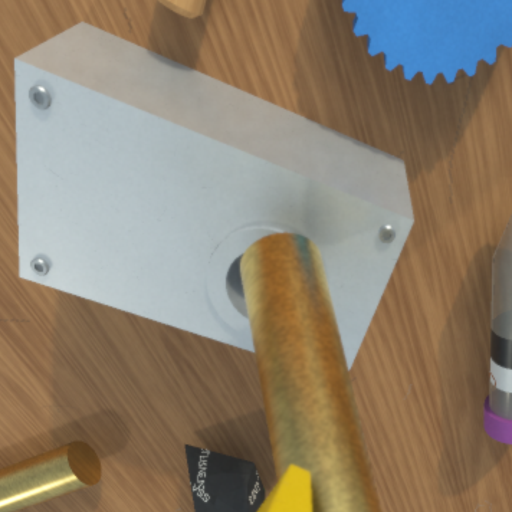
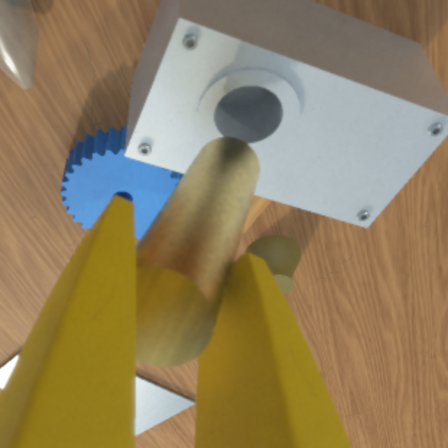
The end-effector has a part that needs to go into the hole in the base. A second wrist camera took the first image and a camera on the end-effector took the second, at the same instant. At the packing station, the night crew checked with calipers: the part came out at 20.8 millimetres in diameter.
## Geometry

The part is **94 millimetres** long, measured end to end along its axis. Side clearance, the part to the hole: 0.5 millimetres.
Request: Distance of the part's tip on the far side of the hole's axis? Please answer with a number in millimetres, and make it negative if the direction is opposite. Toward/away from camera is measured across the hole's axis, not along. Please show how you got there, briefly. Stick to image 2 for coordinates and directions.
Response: Image 2: tip at (227, 168), hole at (248, 115)
Image 1: tip at (281, 265), hole at (265, 288)
Let g be the gap along the axis, d the offset away from image 2's camera, and s the offset to the right in image 2
s ≈ -8.3 mm
In image 2 it looks 15.3 mm out along the axis: 0.58 g + 0.82 d + 0.03 s = 15.3
In image 1 it looks -6.3 mm out along the axis: 0.45 g - 0.8 d + 0.39 s = -6.3
Solving: g = 11.9 mm, d = 10.5 mm
Answer: 10.5
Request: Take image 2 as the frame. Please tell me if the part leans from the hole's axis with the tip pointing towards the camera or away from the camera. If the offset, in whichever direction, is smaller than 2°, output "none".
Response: away
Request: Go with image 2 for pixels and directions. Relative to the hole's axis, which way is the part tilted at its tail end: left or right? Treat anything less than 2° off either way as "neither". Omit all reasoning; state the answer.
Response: left
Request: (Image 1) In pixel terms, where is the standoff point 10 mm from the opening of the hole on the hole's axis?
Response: (261, 305)
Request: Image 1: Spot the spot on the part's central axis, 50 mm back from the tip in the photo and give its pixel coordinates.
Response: (317, 438)
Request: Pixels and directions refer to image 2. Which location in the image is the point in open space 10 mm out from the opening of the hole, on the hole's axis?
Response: (250, 135)
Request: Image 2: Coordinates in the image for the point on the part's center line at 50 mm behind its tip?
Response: (199, 227)
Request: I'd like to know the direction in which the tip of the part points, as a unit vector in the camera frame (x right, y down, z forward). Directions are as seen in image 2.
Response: [0.21, -0.41, 0.89]
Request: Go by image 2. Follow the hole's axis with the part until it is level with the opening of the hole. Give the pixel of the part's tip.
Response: (225, 145)
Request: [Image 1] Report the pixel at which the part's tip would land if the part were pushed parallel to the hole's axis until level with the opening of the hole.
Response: (285, 245)
